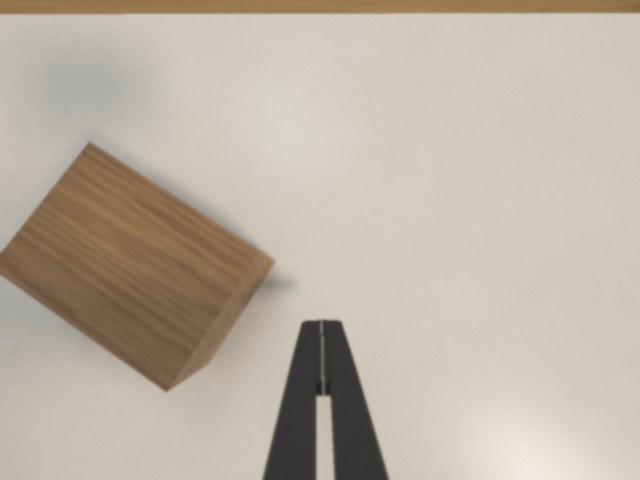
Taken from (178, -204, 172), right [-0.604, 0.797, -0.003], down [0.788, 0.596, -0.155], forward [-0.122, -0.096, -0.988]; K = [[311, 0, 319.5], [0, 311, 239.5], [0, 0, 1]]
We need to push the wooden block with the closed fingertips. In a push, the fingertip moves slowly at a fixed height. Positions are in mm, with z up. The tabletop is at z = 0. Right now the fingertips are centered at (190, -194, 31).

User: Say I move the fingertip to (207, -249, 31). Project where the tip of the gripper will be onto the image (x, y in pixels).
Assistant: (202, 281)

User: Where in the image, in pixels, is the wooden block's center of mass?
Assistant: (154, 263)

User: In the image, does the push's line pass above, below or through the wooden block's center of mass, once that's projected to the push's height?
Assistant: Through it

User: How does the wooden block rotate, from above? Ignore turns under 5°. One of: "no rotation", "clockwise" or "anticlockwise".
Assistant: no rotation

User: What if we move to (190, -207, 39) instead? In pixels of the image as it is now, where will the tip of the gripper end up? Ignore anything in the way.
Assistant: (298, 309)

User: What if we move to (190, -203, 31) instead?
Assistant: (306, 313)

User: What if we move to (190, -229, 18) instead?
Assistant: (265, 278)

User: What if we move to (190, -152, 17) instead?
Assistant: (393, 377)
